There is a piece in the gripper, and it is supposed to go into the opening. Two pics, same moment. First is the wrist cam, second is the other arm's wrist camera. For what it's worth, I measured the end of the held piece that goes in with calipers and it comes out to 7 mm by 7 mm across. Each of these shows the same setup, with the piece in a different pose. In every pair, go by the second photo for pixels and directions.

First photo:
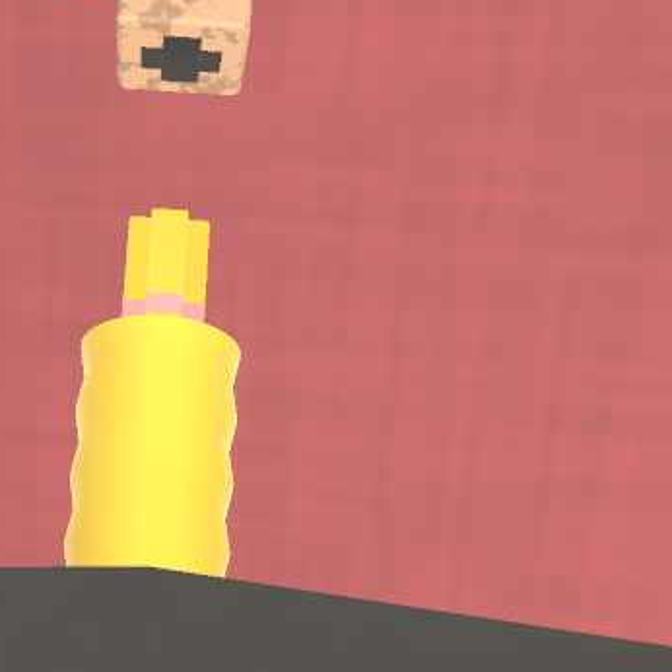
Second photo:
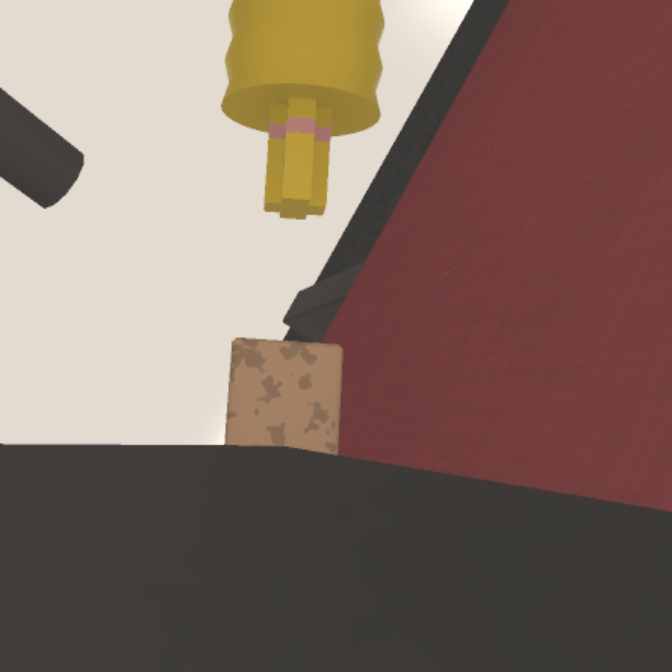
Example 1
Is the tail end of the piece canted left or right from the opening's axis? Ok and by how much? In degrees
0°
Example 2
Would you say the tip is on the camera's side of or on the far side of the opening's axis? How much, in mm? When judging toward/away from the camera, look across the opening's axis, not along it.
0 mm
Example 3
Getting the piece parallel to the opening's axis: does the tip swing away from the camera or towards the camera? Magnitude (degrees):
0°
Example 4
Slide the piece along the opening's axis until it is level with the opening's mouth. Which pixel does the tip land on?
[285, 350]

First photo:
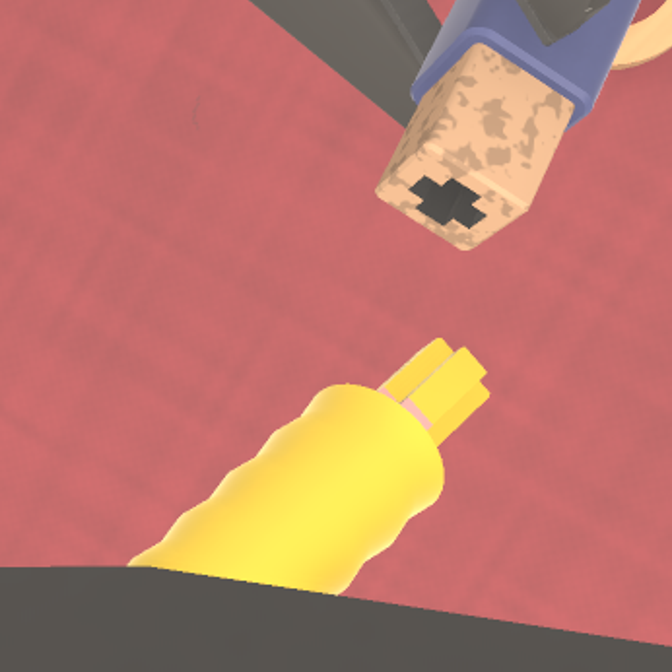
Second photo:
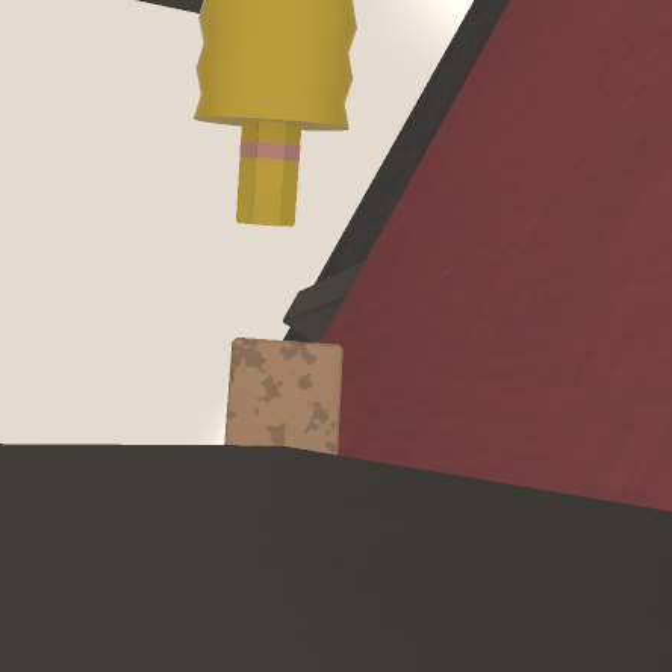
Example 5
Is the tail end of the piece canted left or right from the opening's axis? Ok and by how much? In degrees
0°
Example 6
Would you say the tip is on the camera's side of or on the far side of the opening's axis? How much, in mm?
Far side, 7 mm
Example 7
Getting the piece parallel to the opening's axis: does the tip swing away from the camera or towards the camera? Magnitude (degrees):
Towards, 20°
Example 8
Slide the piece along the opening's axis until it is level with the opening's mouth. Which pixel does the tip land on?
[255, 359]

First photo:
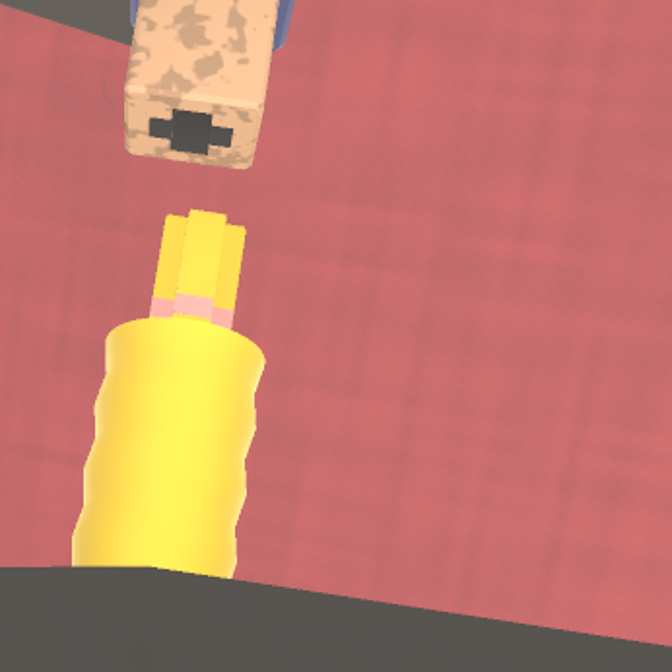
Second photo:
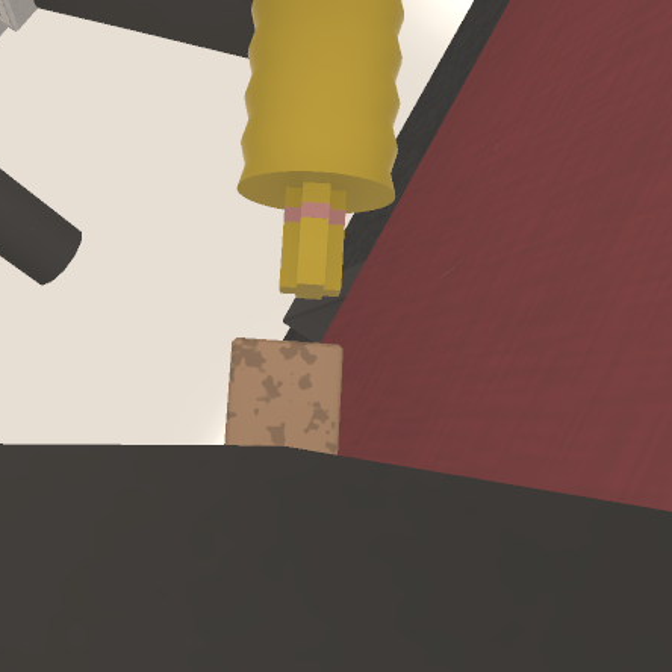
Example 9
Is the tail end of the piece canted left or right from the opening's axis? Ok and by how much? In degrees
0°
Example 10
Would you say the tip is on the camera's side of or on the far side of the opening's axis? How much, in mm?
Far side, 3 mm
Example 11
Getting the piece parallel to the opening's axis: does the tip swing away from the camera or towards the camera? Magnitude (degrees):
0°
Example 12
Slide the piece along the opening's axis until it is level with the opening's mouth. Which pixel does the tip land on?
[305, 356]

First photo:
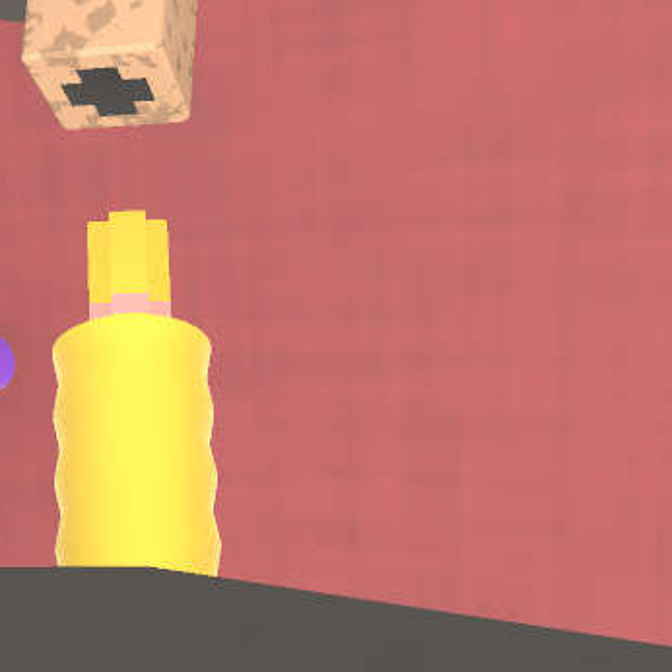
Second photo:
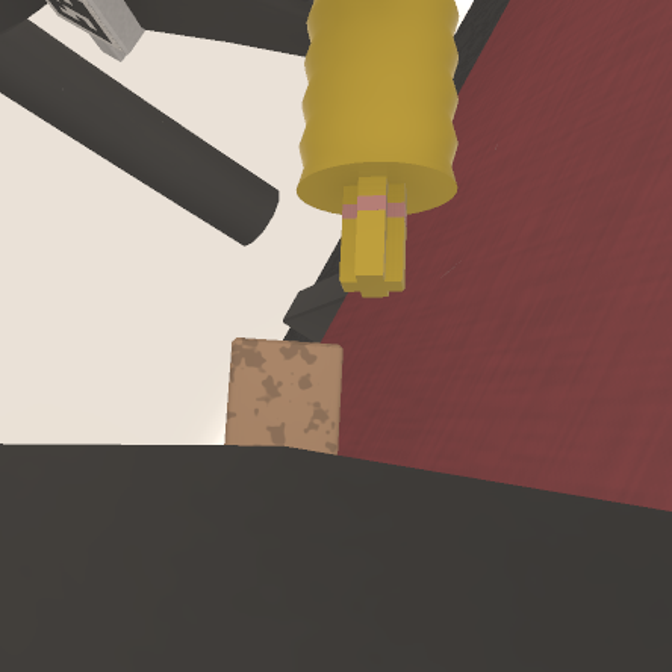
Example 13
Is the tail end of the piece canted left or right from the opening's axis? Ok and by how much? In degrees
0°
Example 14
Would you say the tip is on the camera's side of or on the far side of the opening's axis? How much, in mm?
Far side, 1 mm
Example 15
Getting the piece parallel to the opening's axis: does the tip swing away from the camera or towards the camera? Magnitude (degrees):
Away, 6°
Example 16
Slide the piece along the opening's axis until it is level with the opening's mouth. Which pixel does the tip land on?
[368, 356]
